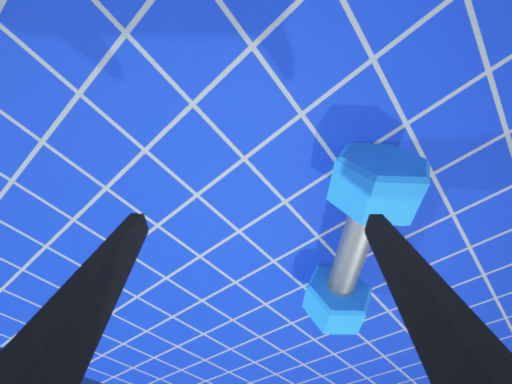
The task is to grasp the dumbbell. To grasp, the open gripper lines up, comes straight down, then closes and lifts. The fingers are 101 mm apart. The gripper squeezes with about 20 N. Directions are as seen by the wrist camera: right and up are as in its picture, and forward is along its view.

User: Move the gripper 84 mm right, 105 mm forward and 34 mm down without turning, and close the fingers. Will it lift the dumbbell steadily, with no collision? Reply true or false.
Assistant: true

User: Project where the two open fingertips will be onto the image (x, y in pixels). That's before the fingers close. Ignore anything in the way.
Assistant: [294, 246] and [409, 246]

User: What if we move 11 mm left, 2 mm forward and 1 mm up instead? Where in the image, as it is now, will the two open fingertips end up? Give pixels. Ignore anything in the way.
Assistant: [126, 218] and [341, 219]

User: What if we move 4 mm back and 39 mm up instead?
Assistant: [142, 134] and [370, 135]

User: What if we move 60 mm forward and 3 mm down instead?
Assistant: [184, 215] and [328, 215]

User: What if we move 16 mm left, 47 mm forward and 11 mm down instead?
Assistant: [153, 229] and [309, 229]

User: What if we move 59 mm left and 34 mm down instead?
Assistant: [18, 296] and [238, 297]
